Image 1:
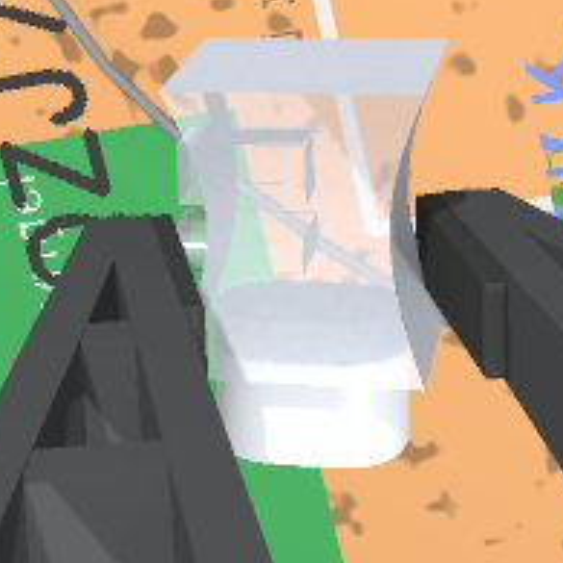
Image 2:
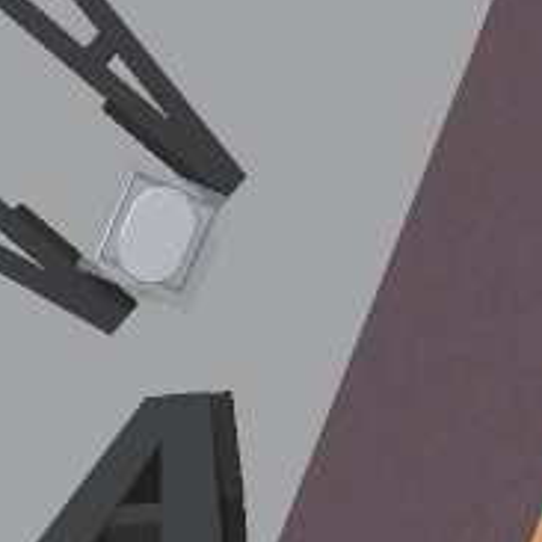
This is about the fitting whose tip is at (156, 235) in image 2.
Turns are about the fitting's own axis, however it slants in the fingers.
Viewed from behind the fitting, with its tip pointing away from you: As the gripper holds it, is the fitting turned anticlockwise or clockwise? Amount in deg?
16.9 degrees clockwise

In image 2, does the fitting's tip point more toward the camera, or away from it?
toward
